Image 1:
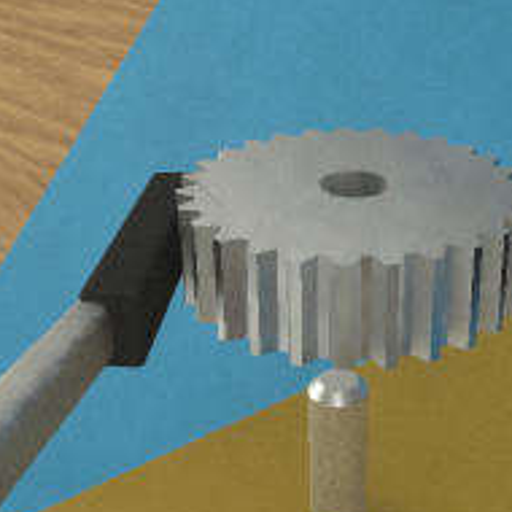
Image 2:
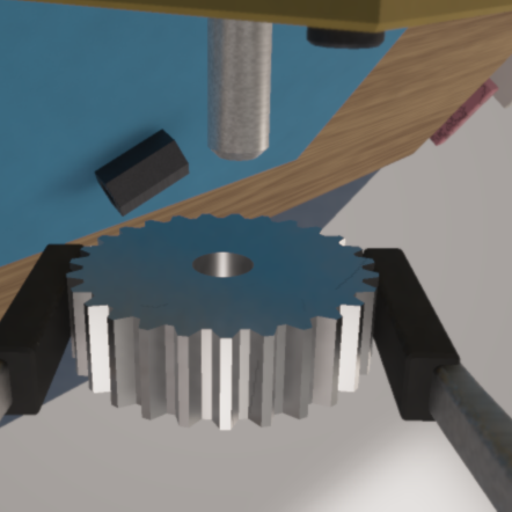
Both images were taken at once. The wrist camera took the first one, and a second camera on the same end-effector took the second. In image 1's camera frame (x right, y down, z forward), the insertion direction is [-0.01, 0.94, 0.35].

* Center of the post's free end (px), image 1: [338, 379]
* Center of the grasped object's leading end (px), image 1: [353, 272]
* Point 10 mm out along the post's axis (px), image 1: [338, 323]
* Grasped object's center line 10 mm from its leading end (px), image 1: [353, 210]
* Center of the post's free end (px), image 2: [237, 155]
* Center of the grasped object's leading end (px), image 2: [222, 264]
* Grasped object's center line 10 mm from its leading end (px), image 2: [222, 320]
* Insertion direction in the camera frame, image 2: [0.01, -0.94, -0.35]
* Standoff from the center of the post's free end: 18 mm
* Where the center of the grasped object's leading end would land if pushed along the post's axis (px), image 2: [223, 154]
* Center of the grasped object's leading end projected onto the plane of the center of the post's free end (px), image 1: [352, 378]
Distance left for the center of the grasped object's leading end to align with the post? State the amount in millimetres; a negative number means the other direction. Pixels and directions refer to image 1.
2
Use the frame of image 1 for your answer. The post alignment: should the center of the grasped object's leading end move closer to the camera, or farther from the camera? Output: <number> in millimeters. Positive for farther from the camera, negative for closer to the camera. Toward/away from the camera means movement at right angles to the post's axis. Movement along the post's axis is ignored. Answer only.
0
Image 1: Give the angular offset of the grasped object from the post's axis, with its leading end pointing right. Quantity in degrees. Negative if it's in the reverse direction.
0
